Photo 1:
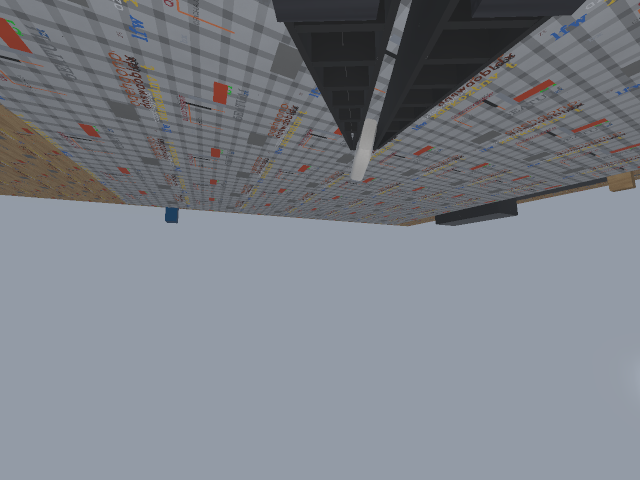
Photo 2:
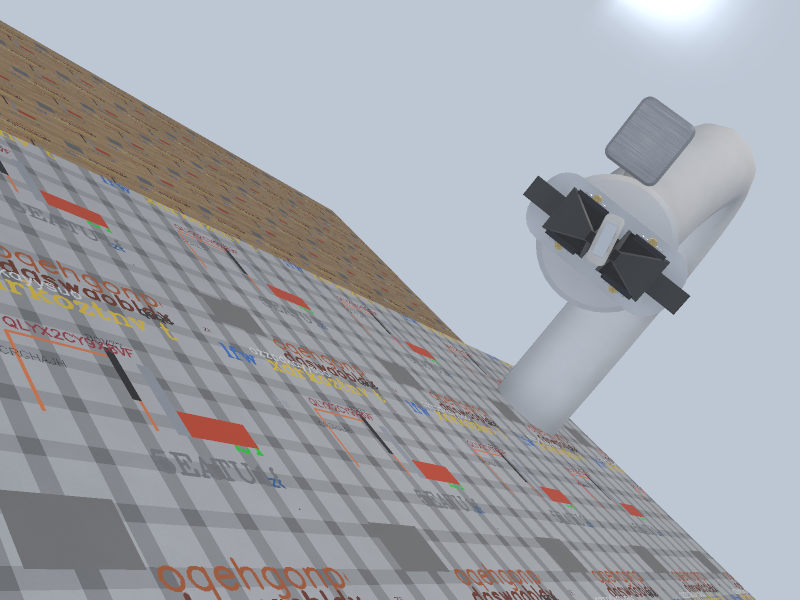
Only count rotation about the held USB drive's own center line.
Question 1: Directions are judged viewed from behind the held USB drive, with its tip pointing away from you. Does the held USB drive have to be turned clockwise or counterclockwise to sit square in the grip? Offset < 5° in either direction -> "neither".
counterclockwise

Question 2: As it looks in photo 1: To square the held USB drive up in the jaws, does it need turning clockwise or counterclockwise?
counterclockwise

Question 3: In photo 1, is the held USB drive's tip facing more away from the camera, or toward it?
away

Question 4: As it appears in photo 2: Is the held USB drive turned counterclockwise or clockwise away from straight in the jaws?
counterclockwise

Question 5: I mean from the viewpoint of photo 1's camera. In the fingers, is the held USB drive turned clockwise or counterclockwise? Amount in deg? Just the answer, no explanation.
clockwise, 14°
